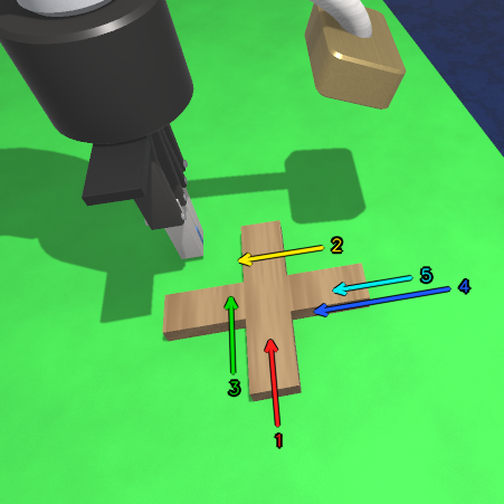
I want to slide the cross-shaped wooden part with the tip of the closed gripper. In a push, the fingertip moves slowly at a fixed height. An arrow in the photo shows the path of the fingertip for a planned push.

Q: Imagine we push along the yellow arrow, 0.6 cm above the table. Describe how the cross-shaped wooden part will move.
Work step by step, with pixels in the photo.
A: The push goes from (321, 247) to (240, 260).
In the photo, it goes mostly left.
The center of mass is at (268, 300).
The push's line passes above the center of mass.
Pushing left, above the center of mass, turns it counterclockwise.
Answer: It slides, and turns counterclockwise by about 30° (seen from above).
